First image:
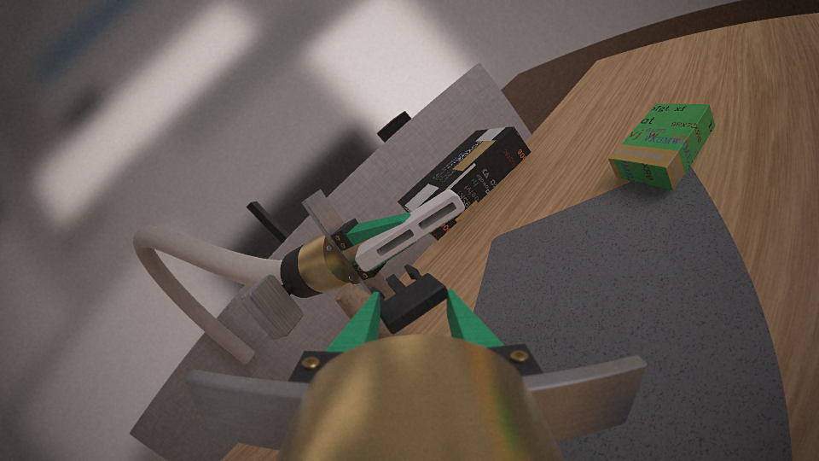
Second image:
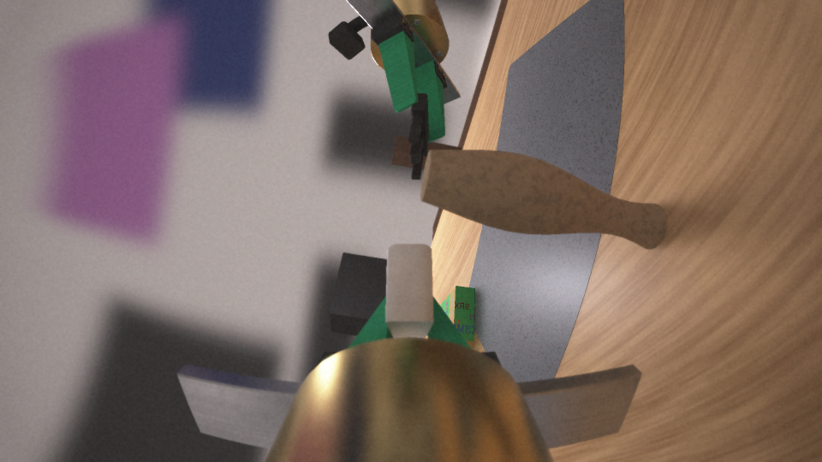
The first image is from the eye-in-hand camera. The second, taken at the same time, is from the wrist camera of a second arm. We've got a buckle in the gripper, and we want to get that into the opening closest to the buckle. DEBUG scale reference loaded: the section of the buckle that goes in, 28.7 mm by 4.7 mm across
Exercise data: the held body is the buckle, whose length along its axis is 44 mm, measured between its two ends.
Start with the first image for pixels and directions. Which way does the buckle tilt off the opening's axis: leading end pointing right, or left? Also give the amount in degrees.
17° left
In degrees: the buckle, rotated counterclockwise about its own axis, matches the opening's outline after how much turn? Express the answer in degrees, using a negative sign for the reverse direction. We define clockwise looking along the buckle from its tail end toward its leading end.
5
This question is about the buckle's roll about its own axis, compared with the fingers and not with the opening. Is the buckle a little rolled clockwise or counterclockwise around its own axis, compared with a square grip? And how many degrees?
27° counterclockwise
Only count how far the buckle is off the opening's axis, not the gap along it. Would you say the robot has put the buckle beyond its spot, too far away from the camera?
Yes
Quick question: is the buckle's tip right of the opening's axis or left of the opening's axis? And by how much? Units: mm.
2.4 mm left
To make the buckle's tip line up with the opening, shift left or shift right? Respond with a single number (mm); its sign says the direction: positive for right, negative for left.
2.4
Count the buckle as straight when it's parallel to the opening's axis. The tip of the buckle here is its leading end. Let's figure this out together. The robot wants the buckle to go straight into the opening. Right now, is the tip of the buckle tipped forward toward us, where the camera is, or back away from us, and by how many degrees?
Back away from us, 4 degrees.
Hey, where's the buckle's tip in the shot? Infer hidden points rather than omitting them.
[391, 279]
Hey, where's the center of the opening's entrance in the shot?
[395, 242]
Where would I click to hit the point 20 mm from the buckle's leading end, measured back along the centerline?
[402, 291]
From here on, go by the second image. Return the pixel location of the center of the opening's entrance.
[409, 271]
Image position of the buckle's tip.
[414, 159]
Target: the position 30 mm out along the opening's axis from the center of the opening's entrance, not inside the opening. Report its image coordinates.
[409, 209]
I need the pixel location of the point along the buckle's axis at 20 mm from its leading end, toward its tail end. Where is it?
[418, 138]
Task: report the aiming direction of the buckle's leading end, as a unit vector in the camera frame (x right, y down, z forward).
[-0.11, 0.77, -0.63]
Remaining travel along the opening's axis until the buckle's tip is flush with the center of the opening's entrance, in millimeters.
55.5 mm
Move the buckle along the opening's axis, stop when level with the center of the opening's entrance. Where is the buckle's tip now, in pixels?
[415, 267]
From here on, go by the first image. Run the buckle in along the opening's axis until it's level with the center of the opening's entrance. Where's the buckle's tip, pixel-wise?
[391, 249]
